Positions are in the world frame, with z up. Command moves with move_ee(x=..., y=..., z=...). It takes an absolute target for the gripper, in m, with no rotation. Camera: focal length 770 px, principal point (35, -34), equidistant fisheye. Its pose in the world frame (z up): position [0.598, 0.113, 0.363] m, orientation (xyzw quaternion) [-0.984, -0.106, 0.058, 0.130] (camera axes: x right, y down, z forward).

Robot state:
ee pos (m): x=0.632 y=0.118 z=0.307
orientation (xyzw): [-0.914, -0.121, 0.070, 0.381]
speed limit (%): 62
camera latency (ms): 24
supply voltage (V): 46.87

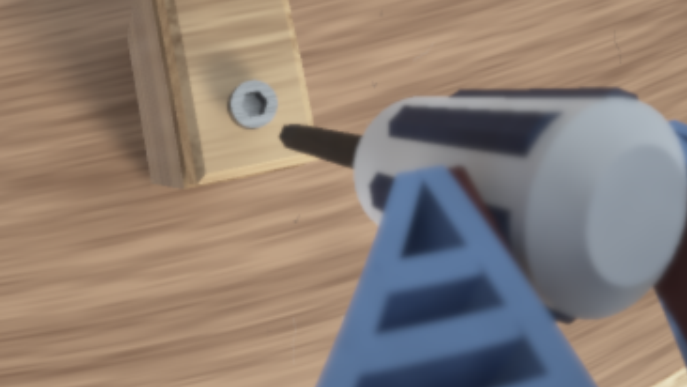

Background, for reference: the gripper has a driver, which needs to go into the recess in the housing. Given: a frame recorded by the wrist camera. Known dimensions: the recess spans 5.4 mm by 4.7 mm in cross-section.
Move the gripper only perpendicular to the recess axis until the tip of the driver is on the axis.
move_ee(x=0.626, y=0.124, z=0.307)
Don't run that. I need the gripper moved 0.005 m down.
move_ee(x=0.632, y=0.118, z=0.302)
